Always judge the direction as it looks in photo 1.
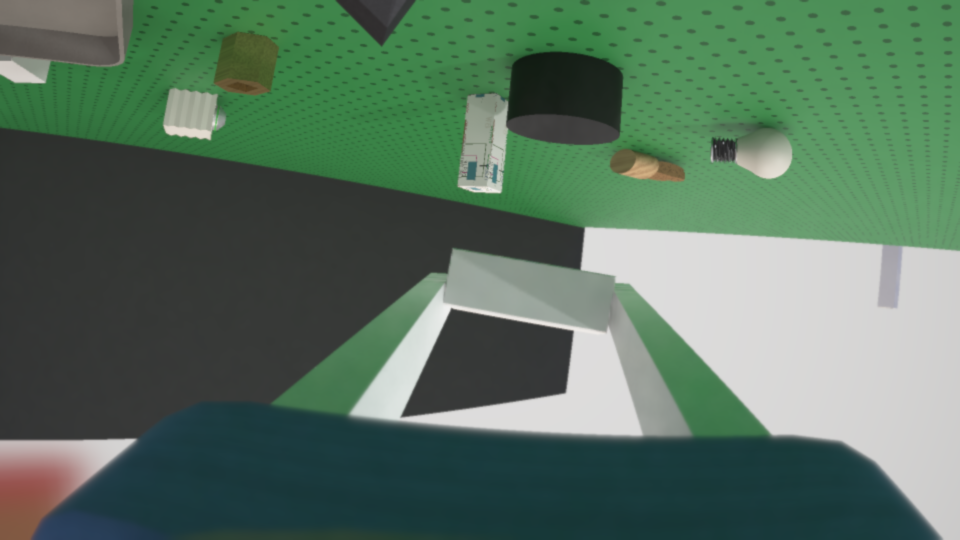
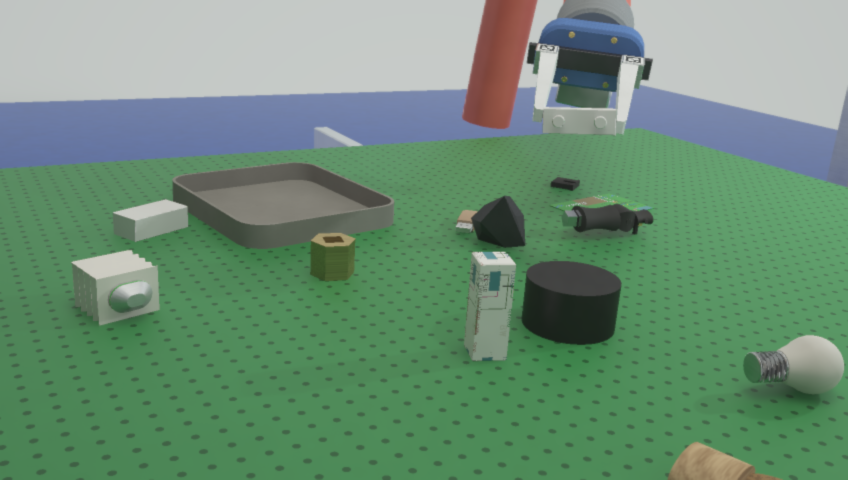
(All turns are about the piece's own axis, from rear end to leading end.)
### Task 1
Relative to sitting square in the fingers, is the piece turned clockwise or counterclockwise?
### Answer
clockwise

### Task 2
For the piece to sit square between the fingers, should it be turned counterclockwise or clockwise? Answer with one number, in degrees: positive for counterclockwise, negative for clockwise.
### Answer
7
